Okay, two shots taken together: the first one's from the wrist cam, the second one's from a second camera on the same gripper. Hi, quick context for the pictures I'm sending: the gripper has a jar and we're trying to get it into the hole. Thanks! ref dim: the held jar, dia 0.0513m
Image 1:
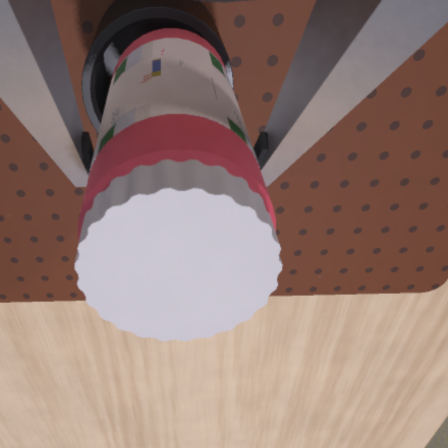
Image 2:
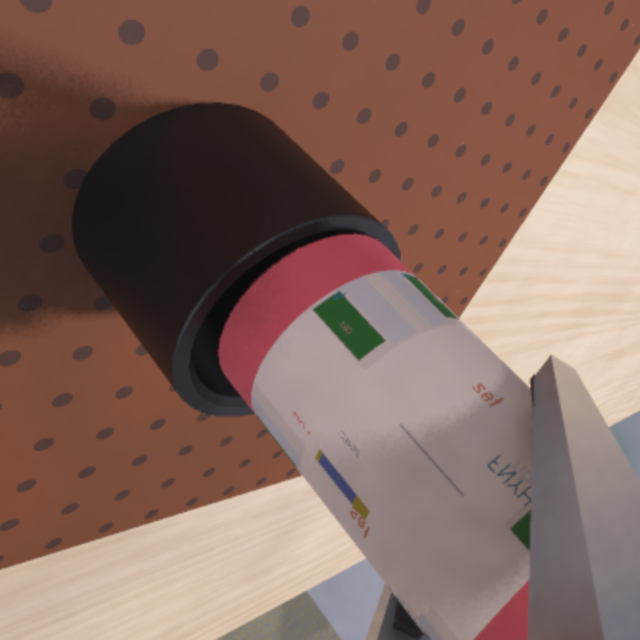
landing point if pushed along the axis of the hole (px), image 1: (169, 90)
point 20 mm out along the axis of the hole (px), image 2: (345, 373)
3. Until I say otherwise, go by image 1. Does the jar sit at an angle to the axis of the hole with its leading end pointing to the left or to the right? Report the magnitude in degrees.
0°
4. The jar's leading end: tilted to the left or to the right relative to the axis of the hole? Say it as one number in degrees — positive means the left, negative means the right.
0
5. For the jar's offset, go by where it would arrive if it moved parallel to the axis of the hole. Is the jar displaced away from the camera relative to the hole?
No
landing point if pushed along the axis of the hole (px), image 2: (306, 307)
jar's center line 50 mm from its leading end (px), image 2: (432, 448)
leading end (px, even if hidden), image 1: (169, 91)
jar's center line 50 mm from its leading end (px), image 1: (171, 142)
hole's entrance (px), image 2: (300, 323)
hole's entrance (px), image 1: (157, 94)
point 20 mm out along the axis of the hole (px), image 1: (157, 111)
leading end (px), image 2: (309, 310)
